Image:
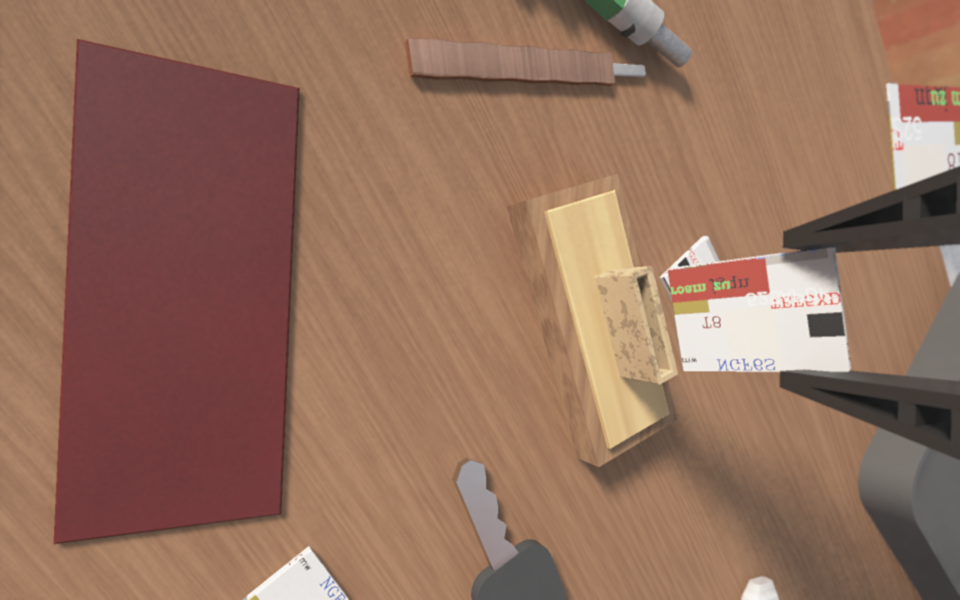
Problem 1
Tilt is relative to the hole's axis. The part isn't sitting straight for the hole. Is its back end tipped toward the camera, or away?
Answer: Away
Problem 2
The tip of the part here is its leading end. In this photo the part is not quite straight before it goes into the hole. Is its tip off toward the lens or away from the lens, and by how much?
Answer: Toward the lens, 19°
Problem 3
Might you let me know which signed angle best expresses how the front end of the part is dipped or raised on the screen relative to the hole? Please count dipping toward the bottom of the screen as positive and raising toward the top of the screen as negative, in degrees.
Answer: +6°
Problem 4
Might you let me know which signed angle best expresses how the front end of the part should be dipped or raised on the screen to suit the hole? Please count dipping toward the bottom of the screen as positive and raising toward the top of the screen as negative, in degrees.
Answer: -6°
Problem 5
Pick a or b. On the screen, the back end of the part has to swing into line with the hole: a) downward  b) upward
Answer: a
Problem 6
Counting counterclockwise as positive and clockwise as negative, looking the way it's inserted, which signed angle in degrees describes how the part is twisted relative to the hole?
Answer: -7°
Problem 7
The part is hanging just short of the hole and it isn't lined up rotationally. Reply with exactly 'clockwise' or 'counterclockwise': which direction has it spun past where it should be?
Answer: clockwise
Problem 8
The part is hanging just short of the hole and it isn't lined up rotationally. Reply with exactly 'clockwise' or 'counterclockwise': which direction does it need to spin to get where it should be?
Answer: counterclockwise
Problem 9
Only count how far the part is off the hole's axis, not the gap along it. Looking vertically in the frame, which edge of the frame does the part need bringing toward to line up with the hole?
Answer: The bottom edge
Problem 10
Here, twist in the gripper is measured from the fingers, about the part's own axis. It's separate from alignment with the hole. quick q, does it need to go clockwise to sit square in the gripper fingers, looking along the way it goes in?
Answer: yes
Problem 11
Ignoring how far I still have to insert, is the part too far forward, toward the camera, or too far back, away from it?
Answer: It's too far forward.
